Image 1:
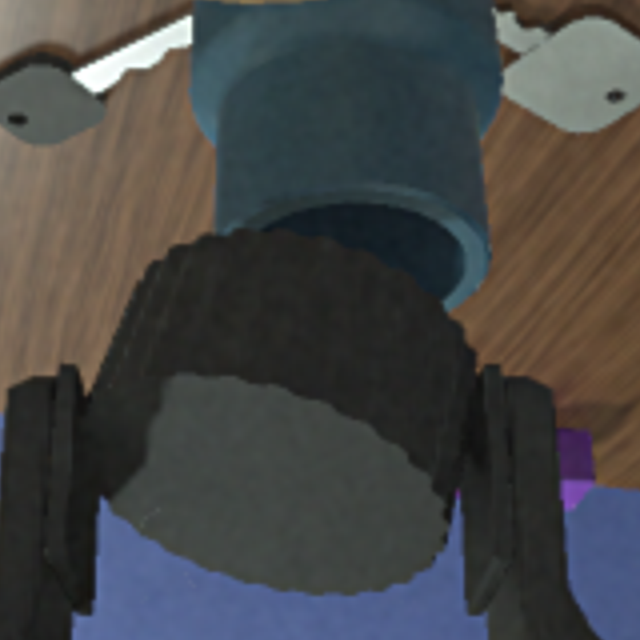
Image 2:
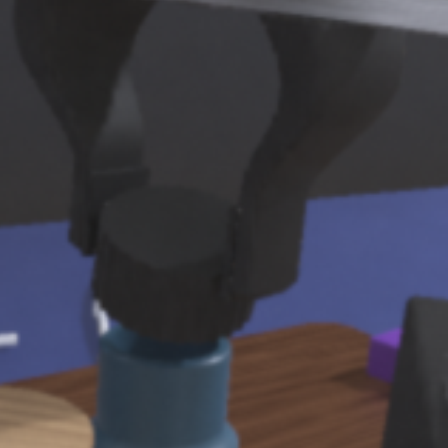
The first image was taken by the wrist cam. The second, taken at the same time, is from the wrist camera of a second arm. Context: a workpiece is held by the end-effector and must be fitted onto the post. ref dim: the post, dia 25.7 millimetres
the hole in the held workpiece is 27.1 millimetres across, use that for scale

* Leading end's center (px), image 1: (302, 356)
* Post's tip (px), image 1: (352, 268)
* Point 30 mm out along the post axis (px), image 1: (360, 579)
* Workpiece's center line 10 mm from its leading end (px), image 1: (272, 451)
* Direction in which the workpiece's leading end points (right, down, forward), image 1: [0.26, -0.80, 0.54]
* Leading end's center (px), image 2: (173, 293)
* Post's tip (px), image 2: (165, 340)
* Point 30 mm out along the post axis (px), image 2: (174, 189)
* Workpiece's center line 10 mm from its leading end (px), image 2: (181, 248)
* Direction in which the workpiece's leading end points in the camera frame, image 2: [-0.20, 0.85, 0.50]
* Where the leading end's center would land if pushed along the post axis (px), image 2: (169, 352)
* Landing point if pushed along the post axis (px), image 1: (301, 241)
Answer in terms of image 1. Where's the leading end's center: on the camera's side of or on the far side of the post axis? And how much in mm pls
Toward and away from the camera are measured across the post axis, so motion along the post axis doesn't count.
5 mm to the camera's side
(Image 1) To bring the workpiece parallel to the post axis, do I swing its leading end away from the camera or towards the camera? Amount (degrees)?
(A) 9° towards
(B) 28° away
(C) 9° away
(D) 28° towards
A
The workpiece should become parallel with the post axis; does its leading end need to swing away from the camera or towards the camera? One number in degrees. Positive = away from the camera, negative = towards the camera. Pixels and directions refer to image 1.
-9
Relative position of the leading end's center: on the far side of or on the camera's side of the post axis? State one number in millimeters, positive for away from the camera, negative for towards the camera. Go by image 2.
-6
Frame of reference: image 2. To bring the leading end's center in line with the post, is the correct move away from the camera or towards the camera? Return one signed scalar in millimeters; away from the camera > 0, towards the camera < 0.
6
